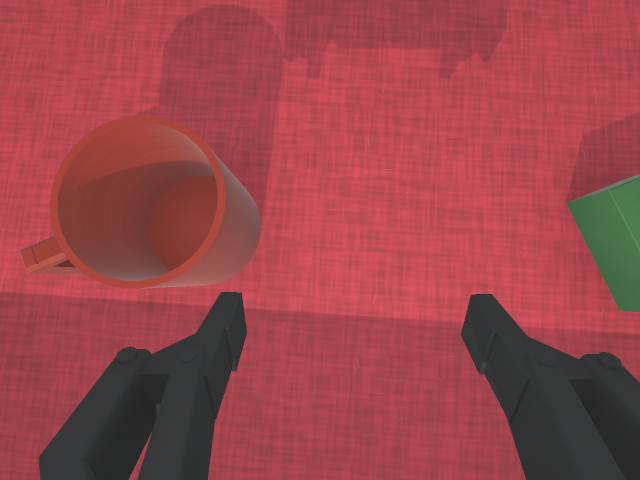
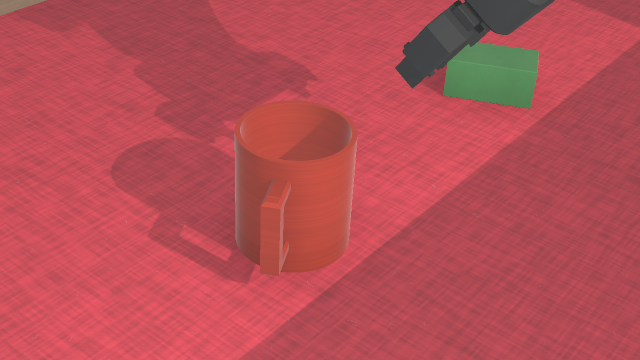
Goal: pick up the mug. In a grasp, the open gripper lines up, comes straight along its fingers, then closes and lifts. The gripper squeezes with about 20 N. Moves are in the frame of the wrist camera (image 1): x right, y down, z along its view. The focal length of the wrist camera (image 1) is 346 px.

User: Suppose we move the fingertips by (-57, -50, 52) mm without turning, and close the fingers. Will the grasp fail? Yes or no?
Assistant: No

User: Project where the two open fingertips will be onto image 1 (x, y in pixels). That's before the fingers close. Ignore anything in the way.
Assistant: (150, 186) and (301, 186)

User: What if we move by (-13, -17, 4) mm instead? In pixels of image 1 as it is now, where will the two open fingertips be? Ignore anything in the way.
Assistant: (209, 260) and (422, 261)

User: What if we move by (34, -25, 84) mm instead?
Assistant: (335, 238) and (462, 239)

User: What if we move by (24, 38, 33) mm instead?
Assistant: (317, 386) and (489, 388)

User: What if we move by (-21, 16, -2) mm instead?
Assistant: (180, 363) and (404, 365)

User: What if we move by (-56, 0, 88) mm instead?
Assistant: (182, 281) and (306, 282)

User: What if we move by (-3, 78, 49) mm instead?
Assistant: (261, 455) and (415, 457)
